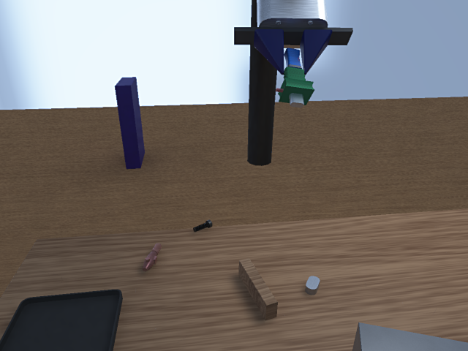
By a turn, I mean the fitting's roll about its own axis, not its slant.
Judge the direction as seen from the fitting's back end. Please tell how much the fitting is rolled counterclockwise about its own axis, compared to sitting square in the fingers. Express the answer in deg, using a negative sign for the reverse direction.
10
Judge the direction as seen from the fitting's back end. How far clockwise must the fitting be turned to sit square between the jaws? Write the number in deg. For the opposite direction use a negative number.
10
